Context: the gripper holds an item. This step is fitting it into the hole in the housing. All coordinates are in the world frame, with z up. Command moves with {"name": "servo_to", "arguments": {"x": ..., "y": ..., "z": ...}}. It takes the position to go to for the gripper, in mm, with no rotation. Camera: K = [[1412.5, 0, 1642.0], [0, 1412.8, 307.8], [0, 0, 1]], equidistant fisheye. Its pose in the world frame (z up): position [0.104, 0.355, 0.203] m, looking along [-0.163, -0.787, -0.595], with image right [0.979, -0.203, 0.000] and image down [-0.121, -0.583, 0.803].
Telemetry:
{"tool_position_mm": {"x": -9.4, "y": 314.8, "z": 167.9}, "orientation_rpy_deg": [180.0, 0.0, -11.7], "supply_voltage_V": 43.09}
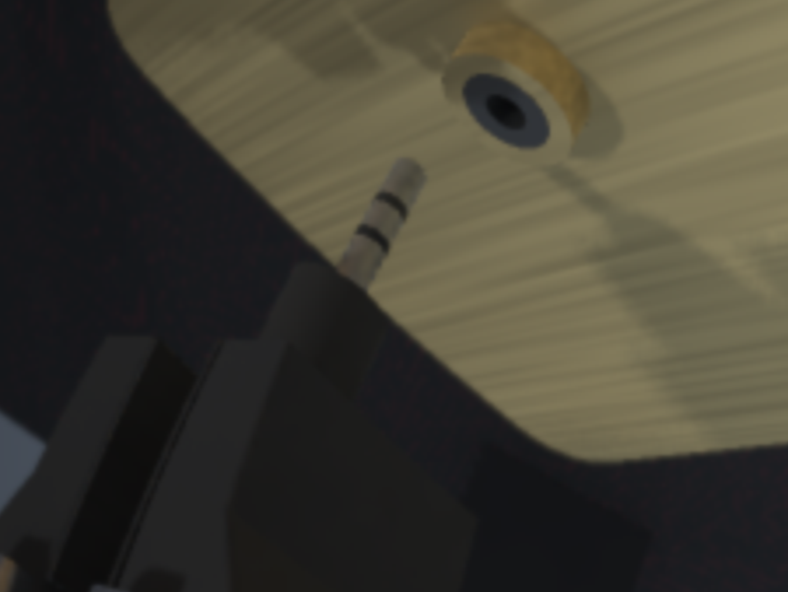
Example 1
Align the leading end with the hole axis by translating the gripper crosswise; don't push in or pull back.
{"name": "servo_to", "arguments": {"x": -0.1, "y": 313.2, "z": 167.9}}
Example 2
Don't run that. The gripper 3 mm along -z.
{"name": "servo_to", "arguments": {"x": -9.4, "y": 314.8, "z": 164.9}}
